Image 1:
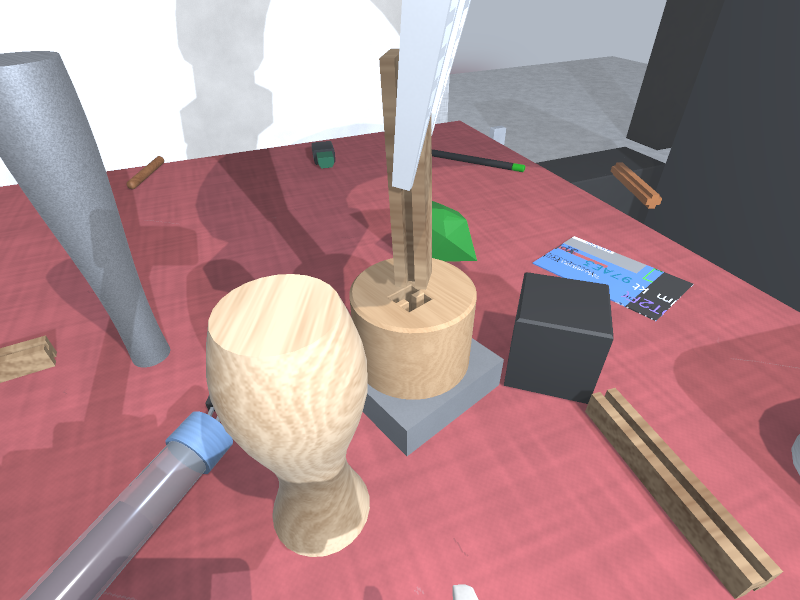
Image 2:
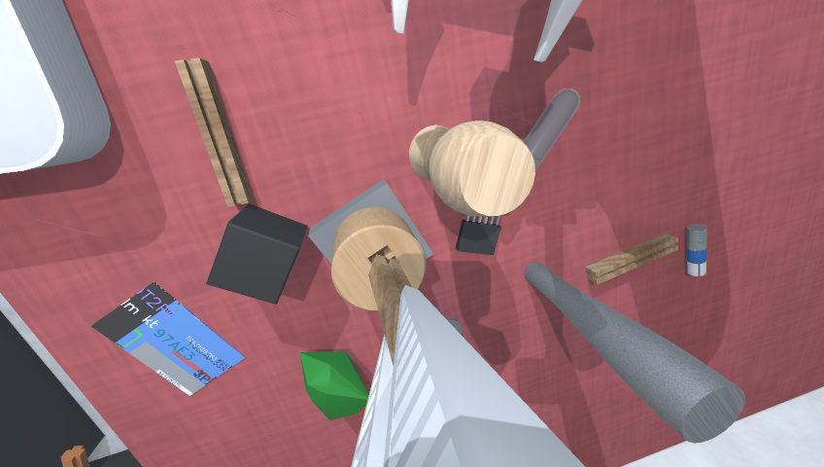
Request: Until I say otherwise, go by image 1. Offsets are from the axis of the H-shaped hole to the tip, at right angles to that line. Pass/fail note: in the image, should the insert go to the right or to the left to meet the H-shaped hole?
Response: To the left

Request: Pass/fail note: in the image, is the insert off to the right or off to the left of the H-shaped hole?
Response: Off to the right

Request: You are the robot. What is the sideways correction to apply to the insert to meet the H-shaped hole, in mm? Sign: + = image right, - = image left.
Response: -1.5 mm

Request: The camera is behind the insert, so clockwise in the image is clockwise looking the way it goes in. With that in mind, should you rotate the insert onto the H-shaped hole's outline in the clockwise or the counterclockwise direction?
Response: Rotate it in the clockwise direction.

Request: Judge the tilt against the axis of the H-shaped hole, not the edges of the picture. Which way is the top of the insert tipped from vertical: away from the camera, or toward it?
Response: toward

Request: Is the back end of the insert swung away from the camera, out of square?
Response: No

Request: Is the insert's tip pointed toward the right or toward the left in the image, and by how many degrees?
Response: Toward the right, 2°

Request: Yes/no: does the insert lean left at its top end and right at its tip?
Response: yes
